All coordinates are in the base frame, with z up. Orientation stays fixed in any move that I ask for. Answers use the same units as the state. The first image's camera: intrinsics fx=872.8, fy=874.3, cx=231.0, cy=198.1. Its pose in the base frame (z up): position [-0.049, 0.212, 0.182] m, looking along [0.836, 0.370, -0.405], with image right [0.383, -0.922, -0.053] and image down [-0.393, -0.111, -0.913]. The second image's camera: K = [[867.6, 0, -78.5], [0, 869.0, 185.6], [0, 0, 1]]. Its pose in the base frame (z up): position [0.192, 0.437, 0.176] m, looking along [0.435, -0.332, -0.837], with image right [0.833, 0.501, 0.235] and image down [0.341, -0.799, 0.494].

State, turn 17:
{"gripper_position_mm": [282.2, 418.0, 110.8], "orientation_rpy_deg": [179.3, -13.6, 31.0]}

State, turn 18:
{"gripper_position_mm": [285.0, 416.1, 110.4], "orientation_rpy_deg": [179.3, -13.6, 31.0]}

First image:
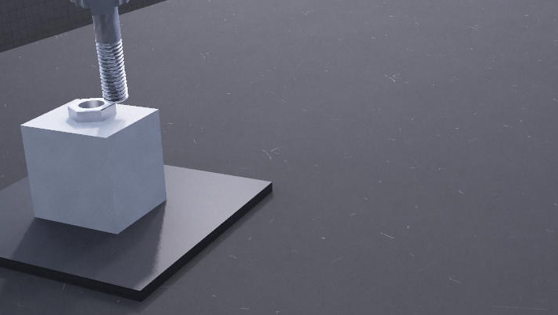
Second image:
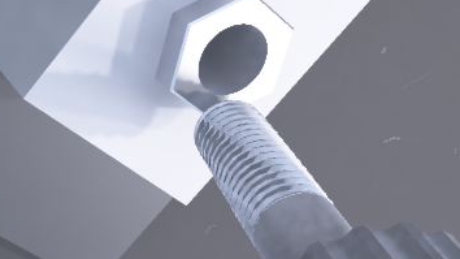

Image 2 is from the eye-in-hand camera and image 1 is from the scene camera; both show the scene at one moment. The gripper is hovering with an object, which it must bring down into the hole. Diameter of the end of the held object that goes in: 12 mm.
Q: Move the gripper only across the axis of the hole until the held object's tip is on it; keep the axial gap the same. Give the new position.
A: [278.9, 426.2, 110.4]
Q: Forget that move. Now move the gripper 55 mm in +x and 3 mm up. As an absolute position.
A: [340.0, 416.1, 113.4]
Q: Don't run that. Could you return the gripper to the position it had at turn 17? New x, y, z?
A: [282.2, 418.0, 110.8]
